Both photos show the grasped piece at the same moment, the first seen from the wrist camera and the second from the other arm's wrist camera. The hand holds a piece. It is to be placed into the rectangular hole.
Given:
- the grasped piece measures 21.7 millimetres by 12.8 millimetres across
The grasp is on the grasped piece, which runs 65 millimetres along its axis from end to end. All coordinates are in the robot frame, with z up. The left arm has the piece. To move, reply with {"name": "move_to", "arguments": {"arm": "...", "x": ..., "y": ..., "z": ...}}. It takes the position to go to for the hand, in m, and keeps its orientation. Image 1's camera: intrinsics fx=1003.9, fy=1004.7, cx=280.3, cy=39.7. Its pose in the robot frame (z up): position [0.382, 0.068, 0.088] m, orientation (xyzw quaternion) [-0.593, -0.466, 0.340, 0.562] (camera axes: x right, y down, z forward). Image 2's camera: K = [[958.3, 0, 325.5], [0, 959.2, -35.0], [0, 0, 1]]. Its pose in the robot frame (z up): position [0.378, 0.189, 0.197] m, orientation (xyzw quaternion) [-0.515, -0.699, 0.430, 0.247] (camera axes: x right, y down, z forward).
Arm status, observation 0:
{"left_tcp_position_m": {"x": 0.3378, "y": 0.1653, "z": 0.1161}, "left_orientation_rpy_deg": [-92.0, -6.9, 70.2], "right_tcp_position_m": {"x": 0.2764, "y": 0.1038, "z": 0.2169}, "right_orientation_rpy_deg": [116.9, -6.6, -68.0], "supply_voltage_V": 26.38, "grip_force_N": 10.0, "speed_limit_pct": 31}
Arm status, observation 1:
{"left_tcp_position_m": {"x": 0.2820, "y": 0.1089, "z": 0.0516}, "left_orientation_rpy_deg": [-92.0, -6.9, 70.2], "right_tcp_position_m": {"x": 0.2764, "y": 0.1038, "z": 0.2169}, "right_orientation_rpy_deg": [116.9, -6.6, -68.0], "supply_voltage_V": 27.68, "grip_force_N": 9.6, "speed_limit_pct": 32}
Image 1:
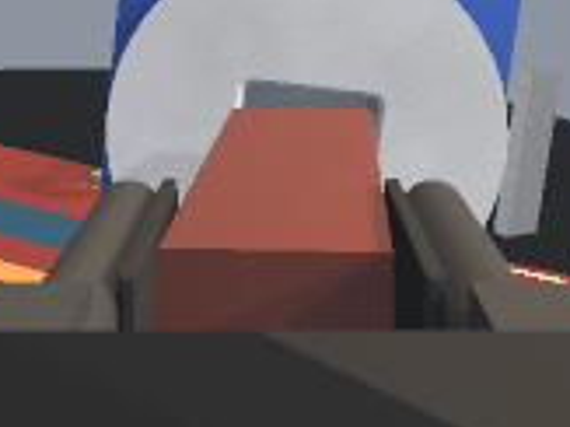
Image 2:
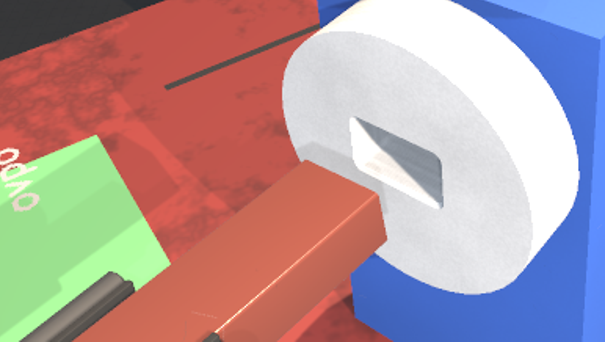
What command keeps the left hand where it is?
{"name": "move_to", "arguments": {"arm": "left", "x": 0.2820, "y": 0.1089, "z": 0.0516}}
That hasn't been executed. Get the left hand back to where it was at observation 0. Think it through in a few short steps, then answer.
Now at {"x": 0.2820, "y": 0.1089, "z": 0.0516}
Move by {"x": 0.0558, "y": 0.0564, "z": 0.0645}
x: 0.2820 + 0.0558 = 0.3378
y: 0.1089 + 0.0564 = 0.1653
z: 0.0516 + 0.0645 = 0.1161
=> {"name": "move_to", "arguments": {"arm": "left", "x": 0.3378, "y": 0.1653, "z": 0.1161}}
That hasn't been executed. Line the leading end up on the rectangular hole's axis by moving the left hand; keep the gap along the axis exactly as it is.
{"name": "move_to", "arguments": {"arm": "left", "x": 0.2825, "y": 0.1102, "z": 0.0507}}
